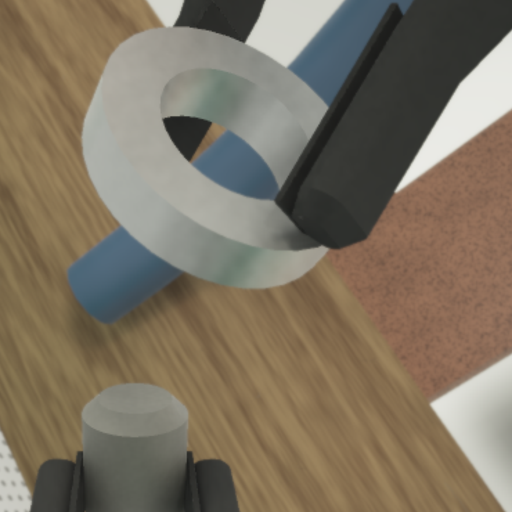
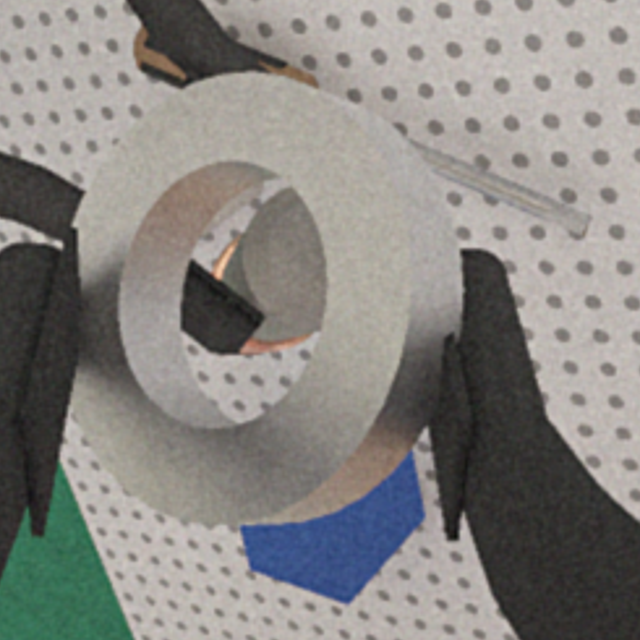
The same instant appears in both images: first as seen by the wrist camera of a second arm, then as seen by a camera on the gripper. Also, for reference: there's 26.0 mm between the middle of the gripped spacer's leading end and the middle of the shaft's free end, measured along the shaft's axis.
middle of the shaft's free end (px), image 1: [135, 397]
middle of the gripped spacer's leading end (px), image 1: [211, 176]
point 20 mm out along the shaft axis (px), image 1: [135, 231]
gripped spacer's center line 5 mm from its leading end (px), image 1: [233, 141]
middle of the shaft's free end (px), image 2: [319, 253]
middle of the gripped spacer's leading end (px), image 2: [276, 302]
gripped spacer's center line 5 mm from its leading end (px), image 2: [229, 294]
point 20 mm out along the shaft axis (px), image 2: [350, 230]
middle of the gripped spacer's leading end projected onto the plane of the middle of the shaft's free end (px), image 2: [251, 316]
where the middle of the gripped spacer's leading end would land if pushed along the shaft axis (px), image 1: [200, 402]
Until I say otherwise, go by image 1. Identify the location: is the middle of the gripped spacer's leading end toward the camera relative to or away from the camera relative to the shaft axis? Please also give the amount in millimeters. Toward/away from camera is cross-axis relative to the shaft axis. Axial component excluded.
0.8 mm toward
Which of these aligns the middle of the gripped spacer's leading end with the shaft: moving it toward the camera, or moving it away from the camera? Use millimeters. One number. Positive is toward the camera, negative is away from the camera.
-0.8
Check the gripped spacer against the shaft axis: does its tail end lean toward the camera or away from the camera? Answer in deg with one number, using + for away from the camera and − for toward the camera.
-36
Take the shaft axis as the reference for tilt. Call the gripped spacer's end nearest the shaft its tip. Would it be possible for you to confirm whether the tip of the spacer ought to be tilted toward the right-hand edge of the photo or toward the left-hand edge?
It ought to be tilted toward the right-hand edge.
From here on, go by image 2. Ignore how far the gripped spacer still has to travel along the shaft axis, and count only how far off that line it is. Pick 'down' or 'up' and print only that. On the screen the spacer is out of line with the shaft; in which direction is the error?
down
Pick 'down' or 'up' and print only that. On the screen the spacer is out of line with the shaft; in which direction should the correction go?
up
